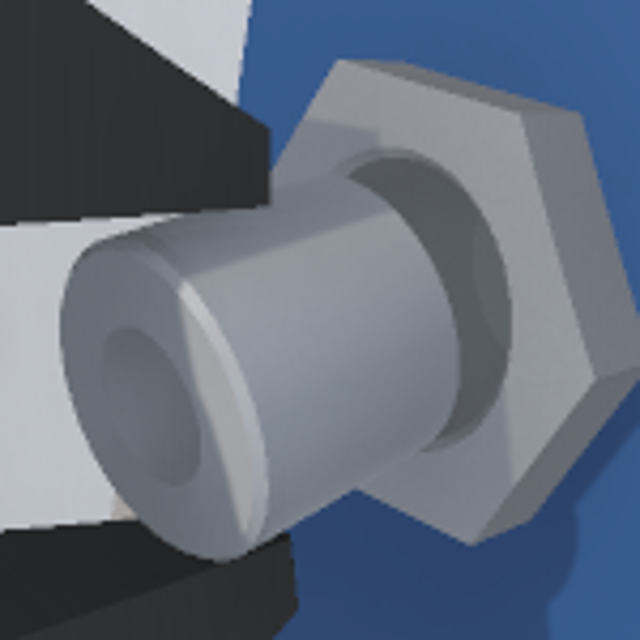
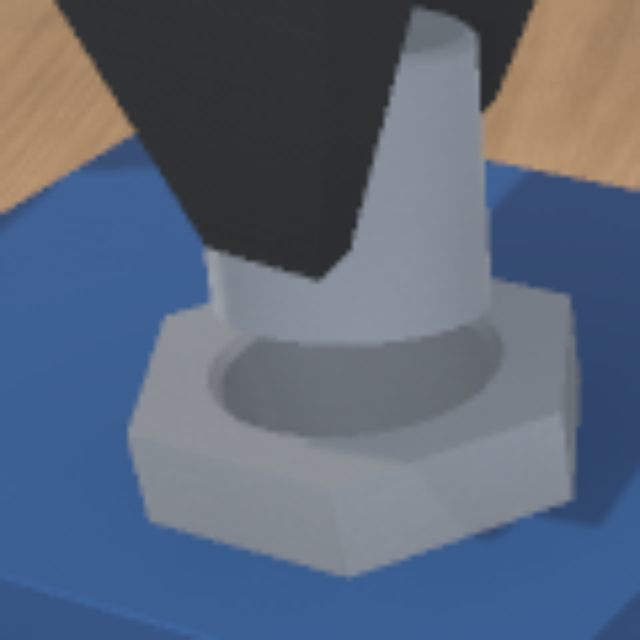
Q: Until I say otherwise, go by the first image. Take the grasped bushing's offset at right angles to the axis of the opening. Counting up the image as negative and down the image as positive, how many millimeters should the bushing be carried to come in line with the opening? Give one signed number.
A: -0.8 mm
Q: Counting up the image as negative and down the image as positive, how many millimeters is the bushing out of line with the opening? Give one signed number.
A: +0.8 mm
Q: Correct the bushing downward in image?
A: No
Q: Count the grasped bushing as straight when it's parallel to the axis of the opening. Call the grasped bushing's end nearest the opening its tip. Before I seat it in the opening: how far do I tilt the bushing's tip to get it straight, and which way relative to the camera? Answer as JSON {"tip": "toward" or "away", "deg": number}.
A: {"tip": "away", "deg": 2}
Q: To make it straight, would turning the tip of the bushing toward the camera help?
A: No
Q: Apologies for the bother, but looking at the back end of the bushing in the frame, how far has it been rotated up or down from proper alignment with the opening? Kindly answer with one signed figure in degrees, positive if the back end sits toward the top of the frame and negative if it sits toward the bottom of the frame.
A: -10°
